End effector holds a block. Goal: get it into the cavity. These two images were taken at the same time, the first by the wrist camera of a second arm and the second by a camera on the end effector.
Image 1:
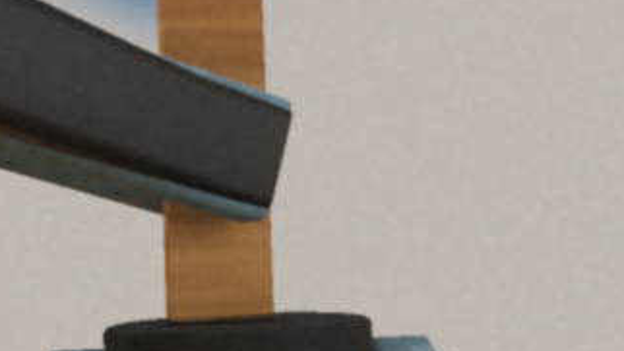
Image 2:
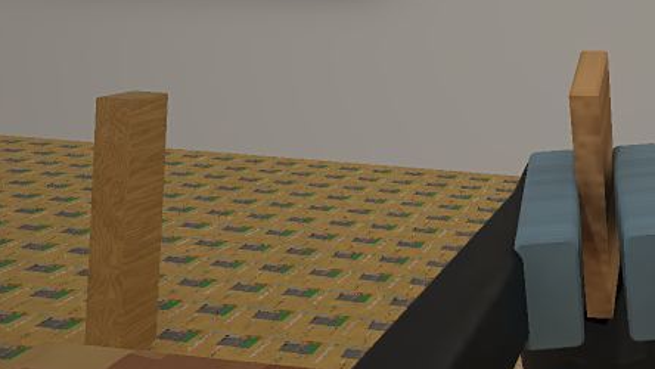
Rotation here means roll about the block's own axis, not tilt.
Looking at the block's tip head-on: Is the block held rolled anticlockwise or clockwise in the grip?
anticlockwise
